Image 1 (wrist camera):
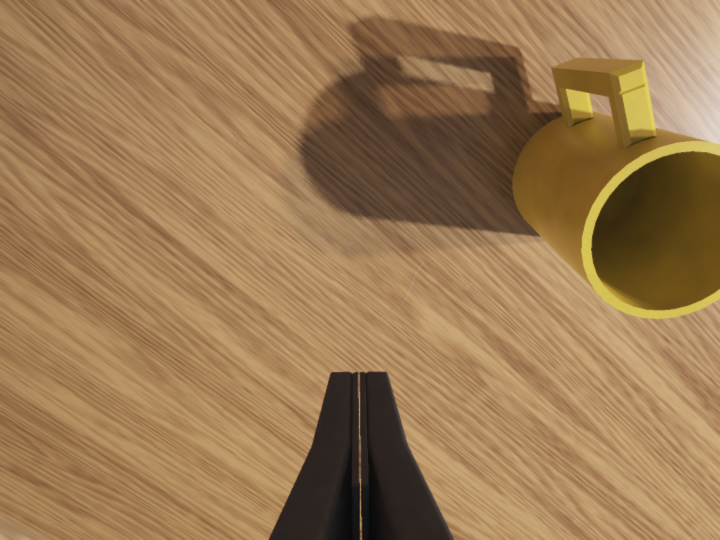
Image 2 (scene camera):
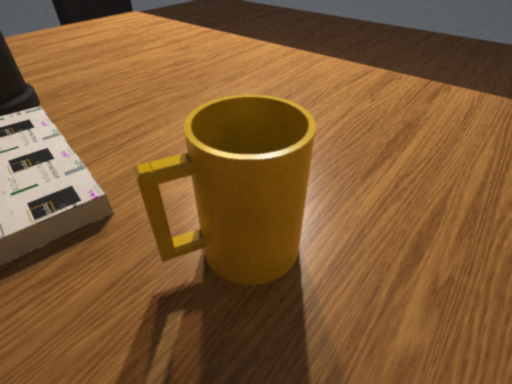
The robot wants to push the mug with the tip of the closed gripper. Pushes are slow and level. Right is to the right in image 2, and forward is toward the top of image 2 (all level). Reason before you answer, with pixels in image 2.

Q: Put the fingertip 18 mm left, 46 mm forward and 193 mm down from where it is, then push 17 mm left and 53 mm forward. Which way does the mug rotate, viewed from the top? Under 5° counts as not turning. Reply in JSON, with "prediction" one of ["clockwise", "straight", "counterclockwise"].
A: Center of mass: [241, 202]
Path: [236, 333] to [215, 253]
Looking along the push, its line passes 21 mm left of the center of mass.
Pushing on the left turns it clockwise.
Answer: {"prediction": "clockwise"}
